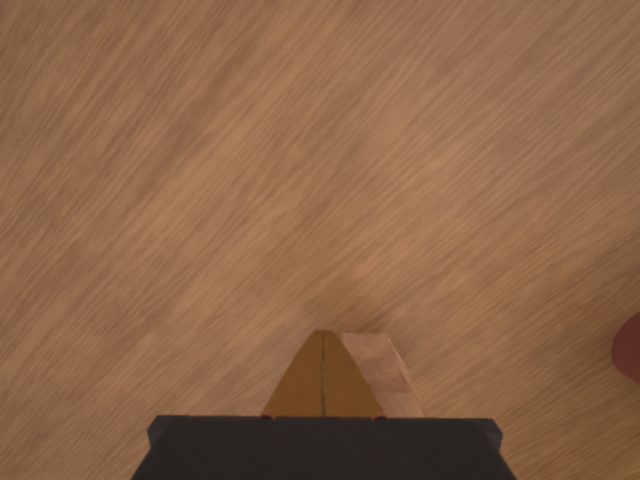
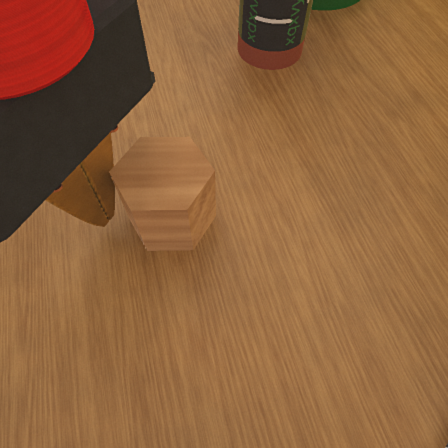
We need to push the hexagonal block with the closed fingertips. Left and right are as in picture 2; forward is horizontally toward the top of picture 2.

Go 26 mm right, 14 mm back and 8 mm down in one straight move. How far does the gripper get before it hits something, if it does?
About 1 mm
